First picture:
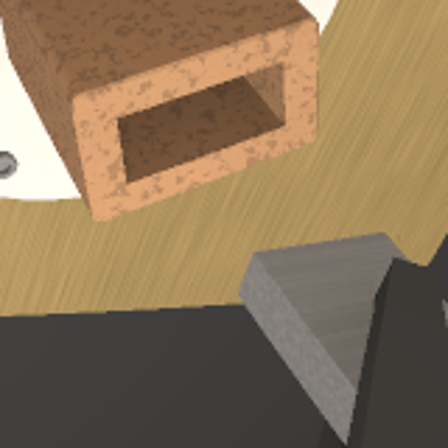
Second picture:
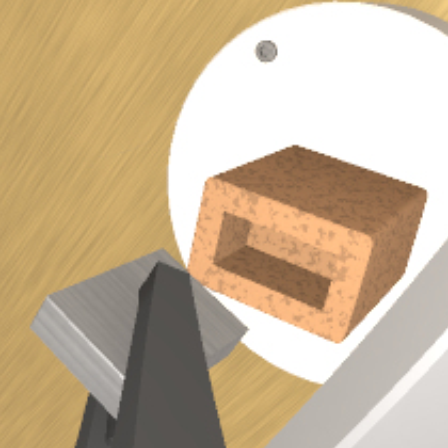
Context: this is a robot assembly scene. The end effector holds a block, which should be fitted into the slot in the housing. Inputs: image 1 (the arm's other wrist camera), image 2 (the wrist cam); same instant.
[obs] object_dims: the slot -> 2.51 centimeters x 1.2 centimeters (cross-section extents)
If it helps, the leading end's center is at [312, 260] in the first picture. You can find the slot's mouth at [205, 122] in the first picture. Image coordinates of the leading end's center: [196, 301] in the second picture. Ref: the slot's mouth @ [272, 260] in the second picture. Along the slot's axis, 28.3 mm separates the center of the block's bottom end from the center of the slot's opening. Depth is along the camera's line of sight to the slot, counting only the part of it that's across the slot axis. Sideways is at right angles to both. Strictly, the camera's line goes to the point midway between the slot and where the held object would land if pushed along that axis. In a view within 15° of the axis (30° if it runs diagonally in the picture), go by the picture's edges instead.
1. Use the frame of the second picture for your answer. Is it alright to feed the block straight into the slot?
No. Turn the block 20.6° counterclockwise, as seen from its rear end. Then guide it straight in.

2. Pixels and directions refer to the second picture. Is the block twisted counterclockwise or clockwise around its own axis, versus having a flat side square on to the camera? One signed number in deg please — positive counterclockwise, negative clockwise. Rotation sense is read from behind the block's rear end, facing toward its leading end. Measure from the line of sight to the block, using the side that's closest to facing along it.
20.9
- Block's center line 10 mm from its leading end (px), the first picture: [356, 317]
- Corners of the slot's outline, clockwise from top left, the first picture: [116, 118], [284, 61], [285, 126], [126, 184]
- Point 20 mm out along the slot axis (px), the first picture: [273, 214]
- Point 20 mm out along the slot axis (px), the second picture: [223, 292]
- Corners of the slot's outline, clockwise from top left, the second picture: [224, 210], [338, 255], [322, 311], [212, 264]
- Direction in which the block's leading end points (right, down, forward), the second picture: [0.55, -0.11, 0.83]
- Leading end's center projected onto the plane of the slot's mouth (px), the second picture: [270, 254]
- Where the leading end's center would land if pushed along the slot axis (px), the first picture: [210, 126]

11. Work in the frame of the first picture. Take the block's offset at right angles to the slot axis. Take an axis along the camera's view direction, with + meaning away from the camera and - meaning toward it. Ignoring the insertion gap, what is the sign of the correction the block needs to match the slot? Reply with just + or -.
-

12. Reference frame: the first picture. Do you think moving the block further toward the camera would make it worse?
No
